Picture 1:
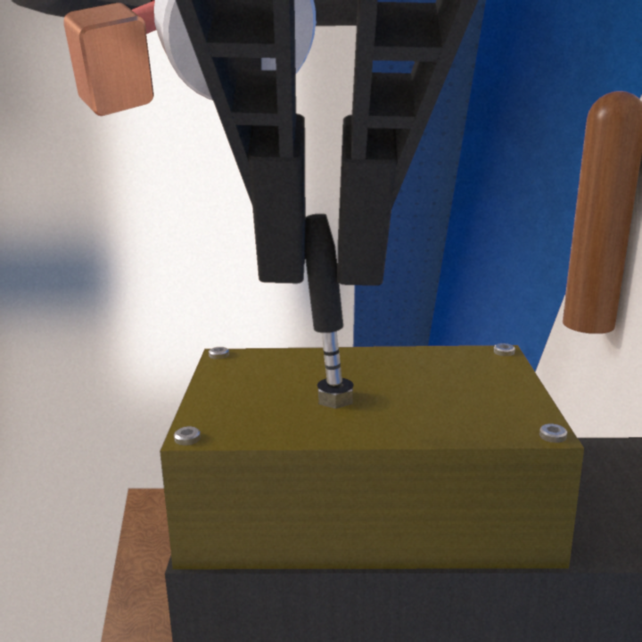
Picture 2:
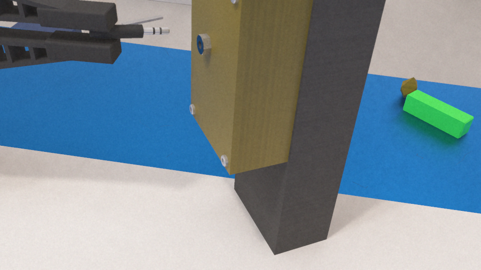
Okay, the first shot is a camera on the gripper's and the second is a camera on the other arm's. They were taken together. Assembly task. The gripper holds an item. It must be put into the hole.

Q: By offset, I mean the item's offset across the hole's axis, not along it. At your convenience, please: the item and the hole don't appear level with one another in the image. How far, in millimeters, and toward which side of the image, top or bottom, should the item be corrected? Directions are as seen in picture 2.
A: Toward the bottom, 8.7 mm
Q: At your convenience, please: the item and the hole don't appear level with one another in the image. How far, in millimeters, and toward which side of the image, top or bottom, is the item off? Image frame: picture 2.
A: Toward the top, 8.7 mm
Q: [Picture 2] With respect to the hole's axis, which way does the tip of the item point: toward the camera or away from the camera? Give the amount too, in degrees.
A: away, 1°
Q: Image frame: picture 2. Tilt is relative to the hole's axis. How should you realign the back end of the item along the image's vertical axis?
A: Tilt it down
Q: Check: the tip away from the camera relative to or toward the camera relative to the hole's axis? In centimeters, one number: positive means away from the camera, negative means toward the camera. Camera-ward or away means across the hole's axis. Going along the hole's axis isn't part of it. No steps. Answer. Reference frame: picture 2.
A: 1.77
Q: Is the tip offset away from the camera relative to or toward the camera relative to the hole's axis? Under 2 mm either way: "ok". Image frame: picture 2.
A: away
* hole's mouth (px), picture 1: (335, 385)
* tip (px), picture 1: (334, 383)
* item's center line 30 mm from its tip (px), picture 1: (320, 258)
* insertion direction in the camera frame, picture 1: [0.02, 0.94, 0.35]
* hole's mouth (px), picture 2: (200, 44)
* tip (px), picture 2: (168, 30)
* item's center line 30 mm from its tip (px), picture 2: (109, 31)
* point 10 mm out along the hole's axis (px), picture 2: (180, 47)
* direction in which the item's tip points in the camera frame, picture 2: [0.91, -0.10, 0.40]
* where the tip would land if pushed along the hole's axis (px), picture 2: (187, 28)
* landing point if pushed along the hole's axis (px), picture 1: (335, 421)
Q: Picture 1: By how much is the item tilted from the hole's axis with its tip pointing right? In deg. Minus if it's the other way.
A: 5
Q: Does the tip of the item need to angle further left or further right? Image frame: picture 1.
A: Further left
